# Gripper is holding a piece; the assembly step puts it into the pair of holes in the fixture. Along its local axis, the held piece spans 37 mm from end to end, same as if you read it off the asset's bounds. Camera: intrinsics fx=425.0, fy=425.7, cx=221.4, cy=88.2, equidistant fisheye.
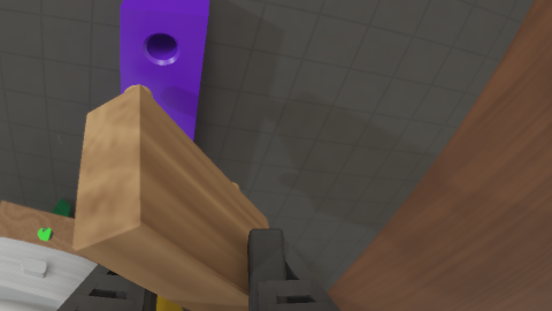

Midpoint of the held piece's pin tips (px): (188, 147)
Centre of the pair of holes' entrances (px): (158, 121)
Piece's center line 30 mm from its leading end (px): (202, 264)
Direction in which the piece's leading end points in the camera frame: [-0.14, -0.63, 0.76]
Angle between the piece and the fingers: 9.3°
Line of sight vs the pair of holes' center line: 43.1°
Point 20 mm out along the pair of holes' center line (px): (147, 191)
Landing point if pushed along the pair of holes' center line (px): (188, 140)
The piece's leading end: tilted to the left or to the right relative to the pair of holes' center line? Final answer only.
Left
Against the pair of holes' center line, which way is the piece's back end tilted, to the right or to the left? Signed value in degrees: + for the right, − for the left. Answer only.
+8.2
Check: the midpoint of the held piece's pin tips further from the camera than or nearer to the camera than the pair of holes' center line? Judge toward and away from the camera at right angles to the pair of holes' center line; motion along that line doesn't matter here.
Further
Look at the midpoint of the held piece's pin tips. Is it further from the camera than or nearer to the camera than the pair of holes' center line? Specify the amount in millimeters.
Further, 4.8 mm
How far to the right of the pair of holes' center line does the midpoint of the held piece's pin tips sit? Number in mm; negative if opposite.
+7.5
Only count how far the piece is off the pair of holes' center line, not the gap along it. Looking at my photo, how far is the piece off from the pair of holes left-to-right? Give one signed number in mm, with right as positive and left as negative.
+7.5 mm
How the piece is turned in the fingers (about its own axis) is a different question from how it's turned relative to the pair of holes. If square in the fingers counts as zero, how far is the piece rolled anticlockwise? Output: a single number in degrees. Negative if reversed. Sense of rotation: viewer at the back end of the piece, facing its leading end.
+29.5
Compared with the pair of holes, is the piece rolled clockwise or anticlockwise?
Anticlockwise
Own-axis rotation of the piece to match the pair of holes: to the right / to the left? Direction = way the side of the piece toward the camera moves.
Right
